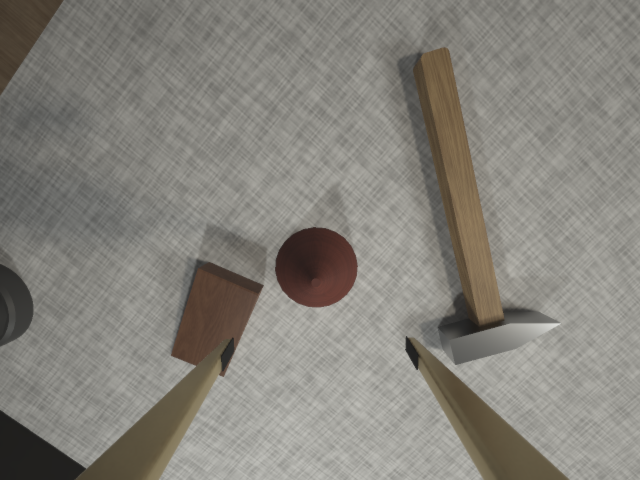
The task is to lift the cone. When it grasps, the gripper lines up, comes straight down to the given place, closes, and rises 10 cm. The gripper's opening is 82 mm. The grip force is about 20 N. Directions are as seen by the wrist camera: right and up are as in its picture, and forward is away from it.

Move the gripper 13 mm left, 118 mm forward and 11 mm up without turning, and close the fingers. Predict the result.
It slips out of the fingers as they lift.

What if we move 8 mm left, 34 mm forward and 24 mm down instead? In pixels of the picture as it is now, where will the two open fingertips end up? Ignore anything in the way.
(239, 363) and (375, 362)

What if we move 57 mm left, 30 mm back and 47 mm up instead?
(54, 247) and (277, 245)

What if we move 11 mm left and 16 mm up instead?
(210, 310) and (382, 309)

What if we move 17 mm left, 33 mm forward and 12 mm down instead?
(223, 343) and (360, 342)
